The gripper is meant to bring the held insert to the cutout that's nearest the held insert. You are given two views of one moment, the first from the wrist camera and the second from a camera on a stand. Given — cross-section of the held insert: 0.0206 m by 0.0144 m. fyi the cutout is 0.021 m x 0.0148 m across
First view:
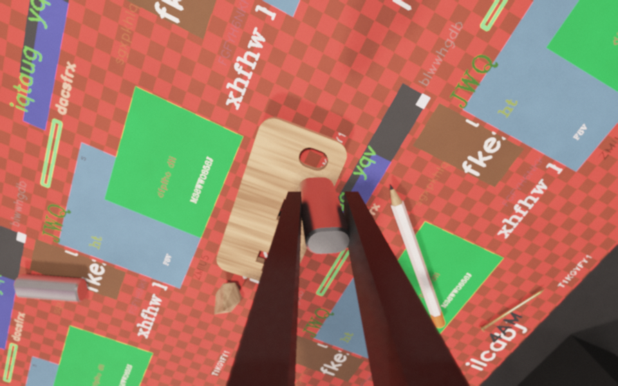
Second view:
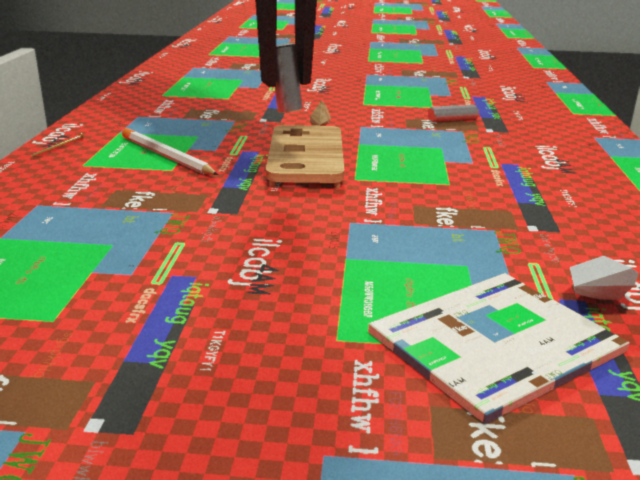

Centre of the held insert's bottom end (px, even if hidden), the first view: [315, 187]
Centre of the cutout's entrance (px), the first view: [313, 159]
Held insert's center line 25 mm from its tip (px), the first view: [321, 210]
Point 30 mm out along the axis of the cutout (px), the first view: [314, 173]
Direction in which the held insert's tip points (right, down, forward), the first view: [-0.09, -0.49, 0.87]
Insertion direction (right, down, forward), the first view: [0.00, -0.38, 0.93]
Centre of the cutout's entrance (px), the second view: [292, 165]
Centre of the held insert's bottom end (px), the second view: [290, 110]
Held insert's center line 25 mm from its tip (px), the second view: [286, 78]
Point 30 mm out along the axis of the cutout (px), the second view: [292, 130]
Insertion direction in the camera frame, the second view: [-0.02, 0.89, 0.45]
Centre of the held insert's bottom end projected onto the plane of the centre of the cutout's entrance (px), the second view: [290, 164]
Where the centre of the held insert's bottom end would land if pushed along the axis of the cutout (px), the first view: [314, 164]
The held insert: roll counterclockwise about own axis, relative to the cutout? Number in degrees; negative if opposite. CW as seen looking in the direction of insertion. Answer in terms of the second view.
21.1
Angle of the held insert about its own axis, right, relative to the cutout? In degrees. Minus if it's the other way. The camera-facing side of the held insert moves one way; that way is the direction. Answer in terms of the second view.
21.1
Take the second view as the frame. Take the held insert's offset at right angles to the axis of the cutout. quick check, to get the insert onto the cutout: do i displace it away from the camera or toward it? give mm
toward the camera, 3.1 mm
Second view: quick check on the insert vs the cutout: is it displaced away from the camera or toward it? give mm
away from the camera, 3.1 mm
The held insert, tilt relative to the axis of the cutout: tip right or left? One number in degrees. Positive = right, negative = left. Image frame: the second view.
7.4
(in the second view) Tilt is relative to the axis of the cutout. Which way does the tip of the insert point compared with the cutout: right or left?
Right
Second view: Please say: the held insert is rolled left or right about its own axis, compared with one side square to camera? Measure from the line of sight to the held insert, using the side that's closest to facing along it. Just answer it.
Right
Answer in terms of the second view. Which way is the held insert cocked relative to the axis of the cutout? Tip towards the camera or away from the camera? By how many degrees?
4.8° towards
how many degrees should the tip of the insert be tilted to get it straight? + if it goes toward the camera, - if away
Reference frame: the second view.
-4.8°
